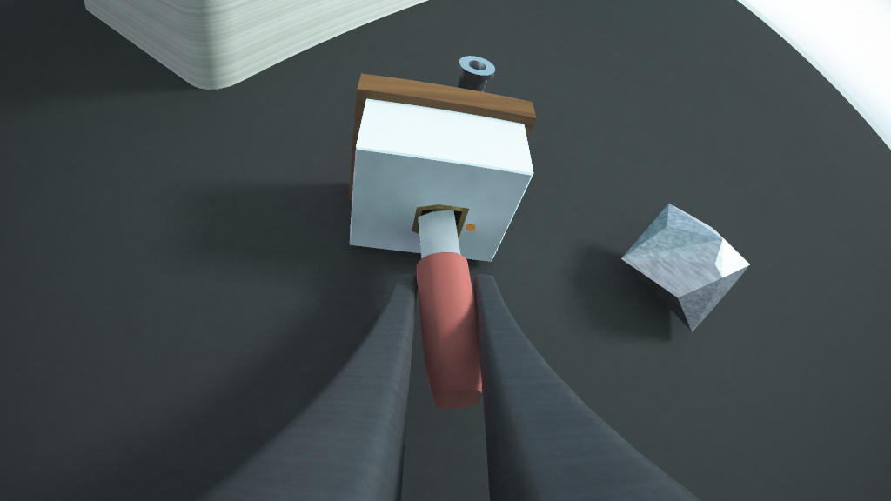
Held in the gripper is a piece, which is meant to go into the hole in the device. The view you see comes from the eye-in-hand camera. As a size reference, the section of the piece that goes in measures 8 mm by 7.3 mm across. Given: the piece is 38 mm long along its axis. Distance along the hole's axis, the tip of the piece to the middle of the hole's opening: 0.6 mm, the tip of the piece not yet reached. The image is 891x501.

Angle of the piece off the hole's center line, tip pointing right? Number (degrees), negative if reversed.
-6
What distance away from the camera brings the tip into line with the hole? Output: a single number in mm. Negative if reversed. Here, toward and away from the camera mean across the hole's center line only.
0
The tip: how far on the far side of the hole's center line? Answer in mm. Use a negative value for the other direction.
0
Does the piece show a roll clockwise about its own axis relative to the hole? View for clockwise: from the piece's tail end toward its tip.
No
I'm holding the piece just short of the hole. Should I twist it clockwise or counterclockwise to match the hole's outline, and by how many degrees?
Clockwise, 11 degrees.
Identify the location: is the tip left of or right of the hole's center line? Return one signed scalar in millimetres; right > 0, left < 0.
-1
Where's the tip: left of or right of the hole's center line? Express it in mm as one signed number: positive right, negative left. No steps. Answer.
-1
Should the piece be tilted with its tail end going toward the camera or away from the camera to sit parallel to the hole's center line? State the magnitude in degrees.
1° toward
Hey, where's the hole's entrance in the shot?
(438, 222)
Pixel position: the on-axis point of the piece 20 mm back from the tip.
(446, 307)
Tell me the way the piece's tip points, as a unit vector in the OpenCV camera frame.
[-0.11, -0.81, 0.58]
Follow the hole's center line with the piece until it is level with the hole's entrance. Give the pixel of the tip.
(435, 220)
